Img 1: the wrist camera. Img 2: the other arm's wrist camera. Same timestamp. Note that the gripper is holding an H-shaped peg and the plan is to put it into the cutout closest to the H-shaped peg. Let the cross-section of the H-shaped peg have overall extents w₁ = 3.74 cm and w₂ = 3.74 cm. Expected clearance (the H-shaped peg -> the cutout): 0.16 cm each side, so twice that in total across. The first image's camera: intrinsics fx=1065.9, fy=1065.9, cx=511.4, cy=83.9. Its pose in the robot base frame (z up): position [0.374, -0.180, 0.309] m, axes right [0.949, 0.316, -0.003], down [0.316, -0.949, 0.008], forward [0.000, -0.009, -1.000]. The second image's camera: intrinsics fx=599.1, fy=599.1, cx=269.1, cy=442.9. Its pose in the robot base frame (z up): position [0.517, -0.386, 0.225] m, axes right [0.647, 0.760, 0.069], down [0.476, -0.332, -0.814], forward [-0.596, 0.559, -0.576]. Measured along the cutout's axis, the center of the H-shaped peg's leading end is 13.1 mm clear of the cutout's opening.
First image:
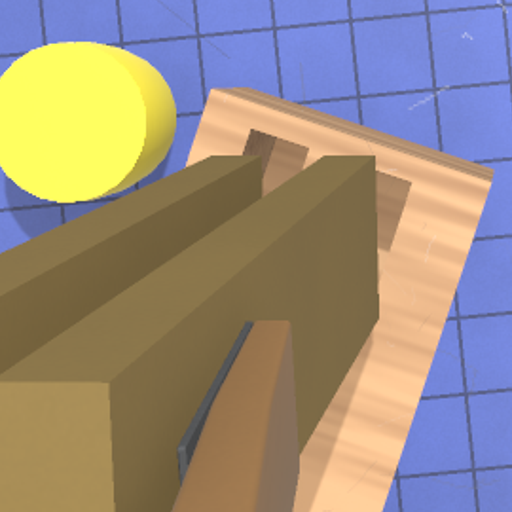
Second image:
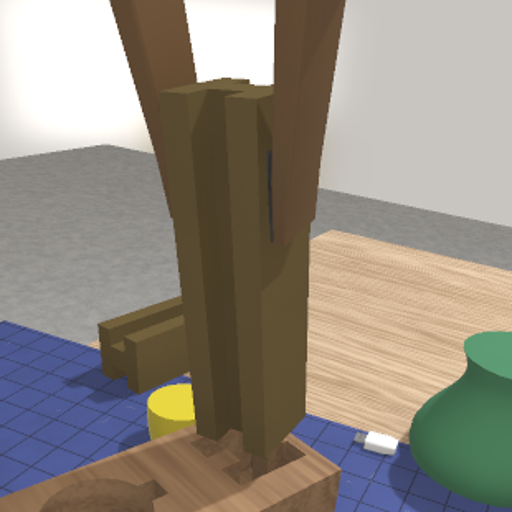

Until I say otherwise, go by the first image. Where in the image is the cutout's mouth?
[304, 236]
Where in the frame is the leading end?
[295, 237]
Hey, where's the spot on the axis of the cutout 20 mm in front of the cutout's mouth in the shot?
[286, 249]
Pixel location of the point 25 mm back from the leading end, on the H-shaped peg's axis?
[264, 265]
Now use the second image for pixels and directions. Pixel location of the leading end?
[252, 425]
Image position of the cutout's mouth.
[247, 448]
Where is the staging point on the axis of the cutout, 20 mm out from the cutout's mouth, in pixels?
[249, 414]
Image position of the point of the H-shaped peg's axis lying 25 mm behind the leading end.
[250, 380]
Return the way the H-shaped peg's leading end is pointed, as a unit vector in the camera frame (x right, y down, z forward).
[0.02, 0.79, 0.61]
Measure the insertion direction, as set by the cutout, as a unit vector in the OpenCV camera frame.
[-0.07, 0.81, 0.58]
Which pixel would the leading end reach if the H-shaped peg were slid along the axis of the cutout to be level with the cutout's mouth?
[250, 447]
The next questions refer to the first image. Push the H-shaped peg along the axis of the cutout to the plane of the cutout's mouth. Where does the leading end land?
[306, 228]
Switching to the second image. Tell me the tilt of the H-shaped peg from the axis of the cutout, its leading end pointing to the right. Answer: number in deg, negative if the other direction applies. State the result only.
5
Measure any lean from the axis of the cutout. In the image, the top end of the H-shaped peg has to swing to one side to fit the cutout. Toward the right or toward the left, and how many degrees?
Toward the right, 5°
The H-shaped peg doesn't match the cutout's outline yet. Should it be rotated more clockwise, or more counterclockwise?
It should be rotated more clockwise.
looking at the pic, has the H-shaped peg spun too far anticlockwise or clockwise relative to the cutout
anticlockwise
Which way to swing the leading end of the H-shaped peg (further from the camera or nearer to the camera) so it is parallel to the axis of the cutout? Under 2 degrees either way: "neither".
Nearer
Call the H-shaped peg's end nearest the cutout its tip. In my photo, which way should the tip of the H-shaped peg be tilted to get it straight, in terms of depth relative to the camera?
Toward the camera
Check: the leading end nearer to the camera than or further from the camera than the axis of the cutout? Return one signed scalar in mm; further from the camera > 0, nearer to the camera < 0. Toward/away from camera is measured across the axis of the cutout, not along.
1.2
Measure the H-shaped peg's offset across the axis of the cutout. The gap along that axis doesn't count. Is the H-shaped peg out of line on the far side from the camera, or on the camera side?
On the far side from the camera, 1.2 mm.
